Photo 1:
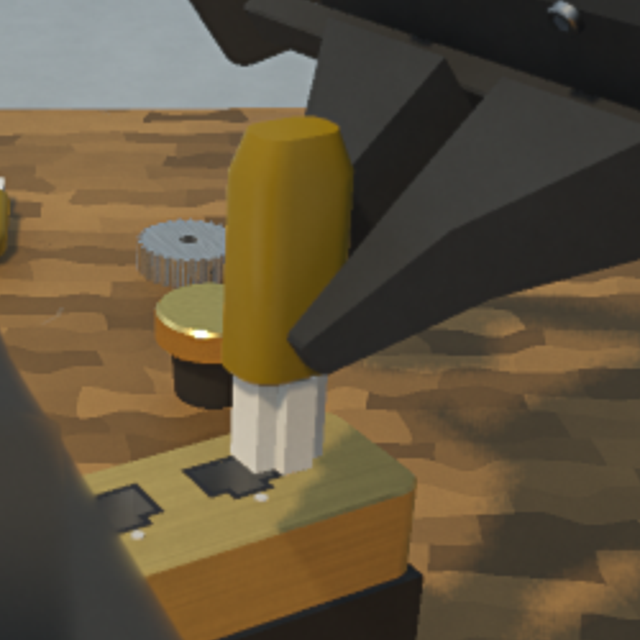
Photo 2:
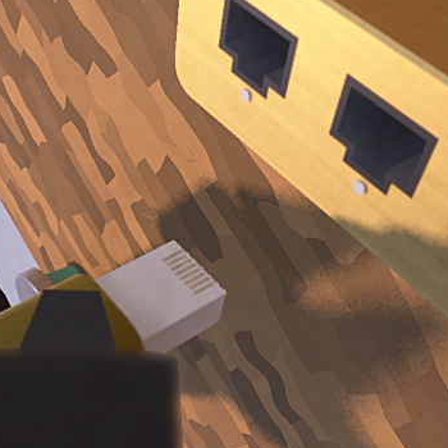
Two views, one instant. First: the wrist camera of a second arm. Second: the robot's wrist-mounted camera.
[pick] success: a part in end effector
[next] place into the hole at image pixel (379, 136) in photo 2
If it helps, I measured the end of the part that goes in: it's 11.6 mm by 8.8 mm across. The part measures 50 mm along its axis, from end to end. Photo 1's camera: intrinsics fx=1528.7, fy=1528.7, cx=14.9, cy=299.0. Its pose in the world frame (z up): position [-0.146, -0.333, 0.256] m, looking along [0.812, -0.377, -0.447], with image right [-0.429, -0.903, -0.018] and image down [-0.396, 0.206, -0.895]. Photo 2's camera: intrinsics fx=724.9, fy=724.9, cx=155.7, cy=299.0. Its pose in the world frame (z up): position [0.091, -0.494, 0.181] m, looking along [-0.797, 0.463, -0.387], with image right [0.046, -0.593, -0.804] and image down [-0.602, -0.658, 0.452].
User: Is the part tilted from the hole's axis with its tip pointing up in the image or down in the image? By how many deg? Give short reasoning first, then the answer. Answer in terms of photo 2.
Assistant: Tip at [197, 280]
10 mm back along its center line: [141, 310]
If it were straight, that would be at [140, 312]
The difference has a component of 0.8 px up in the image
At about 7.28 px/mm, that's 0.8 / 7.28 = 0.1 mm
Its back end leans asin(0.1 / 10) = 1° that way, so its tip points down in the image
=> 1 deg down

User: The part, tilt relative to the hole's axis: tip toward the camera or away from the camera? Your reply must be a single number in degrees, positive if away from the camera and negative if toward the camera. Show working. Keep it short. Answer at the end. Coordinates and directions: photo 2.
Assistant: If it were straight, the part would be seen about 64° from end-on
It's seen about 61° from end-on
Its back end leans 64 - 61 = 3° toward the camera, so its tip points away from the camera
=> 3

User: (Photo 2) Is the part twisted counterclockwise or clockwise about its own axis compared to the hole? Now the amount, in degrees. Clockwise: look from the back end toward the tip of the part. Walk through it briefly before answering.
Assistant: Across its tip, its midline runs from [172, 254] to [223, 306]
Matched to the hole, that would run from [172, 254] to [223, 306]
So it's rolled about 0°
=> 0 deg

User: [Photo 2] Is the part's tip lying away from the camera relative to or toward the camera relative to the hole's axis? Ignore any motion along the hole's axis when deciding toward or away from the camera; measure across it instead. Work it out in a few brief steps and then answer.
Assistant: Photo 2: tip at [197, 280], hole at [379, 136]
Photo 1: tip at [276, 456], hole at [232, 473]
Let g be the gap along the axis, d the offset away from photo 2's camera, and s the offset downward in photo 2
s ≈ 5.0 mm
In photo 2 it looks 30.4 mm out along the axis: 0.73 g + 0.69 d - 0.03 s = 30.4
In photo 1 it looks 3.0 mm out along the axis: 0.84 g - 0.54 d + 0.03 s = 3.0
Solving: g = 19.0 mm, d = 24.2 mm
=> away
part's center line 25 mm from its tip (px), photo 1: [284, 300]
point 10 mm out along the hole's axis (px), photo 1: [235, 421]
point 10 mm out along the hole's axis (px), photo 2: [320, 167]
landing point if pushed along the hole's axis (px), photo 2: [294, 225]
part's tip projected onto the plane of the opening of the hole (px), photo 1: [269, 561]

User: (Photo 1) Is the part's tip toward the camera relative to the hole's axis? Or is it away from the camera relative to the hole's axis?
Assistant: toward

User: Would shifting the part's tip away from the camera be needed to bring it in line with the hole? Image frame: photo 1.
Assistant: yes
